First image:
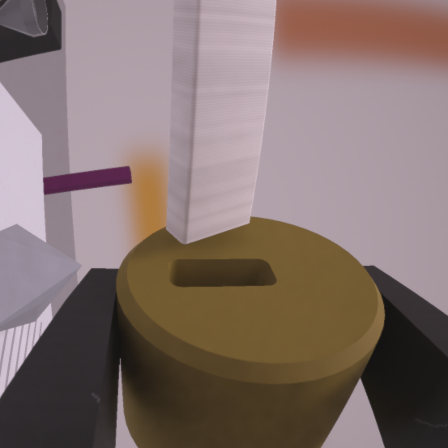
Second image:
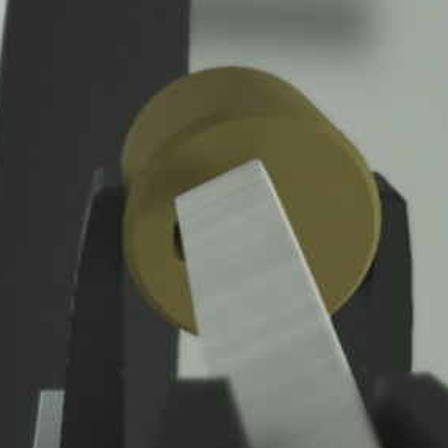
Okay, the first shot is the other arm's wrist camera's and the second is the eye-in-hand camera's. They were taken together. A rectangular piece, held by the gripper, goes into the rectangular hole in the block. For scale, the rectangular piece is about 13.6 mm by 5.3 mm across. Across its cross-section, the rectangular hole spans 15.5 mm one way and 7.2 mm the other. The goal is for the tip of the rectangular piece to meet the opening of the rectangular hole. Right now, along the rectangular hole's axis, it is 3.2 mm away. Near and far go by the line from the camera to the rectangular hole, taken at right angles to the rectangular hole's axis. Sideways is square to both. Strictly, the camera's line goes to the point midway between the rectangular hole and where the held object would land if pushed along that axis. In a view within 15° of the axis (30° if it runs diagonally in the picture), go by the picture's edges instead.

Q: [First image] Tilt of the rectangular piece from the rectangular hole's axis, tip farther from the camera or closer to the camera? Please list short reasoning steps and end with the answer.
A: If it were straight, the rectangular piece would be seen about 64° from end-on
It's seen about 59° from end-on
Its tail end leans 64 - 59 = 5° closer to the camera, so its tip points farther from the camera
So: Farther

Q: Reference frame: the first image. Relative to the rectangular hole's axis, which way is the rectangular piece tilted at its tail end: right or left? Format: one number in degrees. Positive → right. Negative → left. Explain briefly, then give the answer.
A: Tip at (209,225)
30 mm back along its center line: (225,30)
If it were straight, that would be at (220,30)
The difference has a component of 6.1 px right
At about 7.47 px/mm, that's 6.1 / 7.47 = 0.8 mm
Its tail end leans asin(0.8 / 30) = 2° that way, so its tip points left
So: 2

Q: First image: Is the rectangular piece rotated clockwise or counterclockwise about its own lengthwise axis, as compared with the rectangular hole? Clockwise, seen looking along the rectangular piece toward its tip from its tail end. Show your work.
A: Across its tip, its midline runs from (173,236) to (240,215)
Matched to the rectangular hole, that would run from (167,224) to (249,225)
So it's rolled about 29° counterclockwise
So: Counterclockwise

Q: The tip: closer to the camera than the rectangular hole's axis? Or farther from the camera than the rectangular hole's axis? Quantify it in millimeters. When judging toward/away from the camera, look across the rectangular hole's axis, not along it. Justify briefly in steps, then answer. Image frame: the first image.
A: The first image: tip at (209,225), rectangular hole at (222,272)
The second image: tip at (223,192), rectangular hole at (223,240)
Let g be the gap along the axis, d the offset away from the first image's camera, and s the offset to the right in the first image
s ≈ -2.7 mm
In the first image it looks 7.2 mm out along the axis: 0.84 g + 0.54 d + 0.02 s = 7.2
In the second image it looks -6.5 mm out along the axis: 0.43 g - 0.77 d + 0.47 s = -6.5
Solving: g = 3.1 mm, d = 8.5 mm
So: Farther, 8.5 mm
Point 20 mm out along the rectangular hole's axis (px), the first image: (235,134)
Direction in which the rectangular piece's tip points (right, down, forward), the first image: [-0.01, 0.82, 0.57]
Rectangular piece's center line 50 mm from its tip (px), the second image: (296,443)
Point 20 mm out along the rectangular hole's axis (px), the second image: (244,303)
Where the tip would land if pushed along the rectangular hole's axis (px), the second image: (220,185)
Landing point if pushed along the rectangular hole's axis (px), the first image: (207,242)
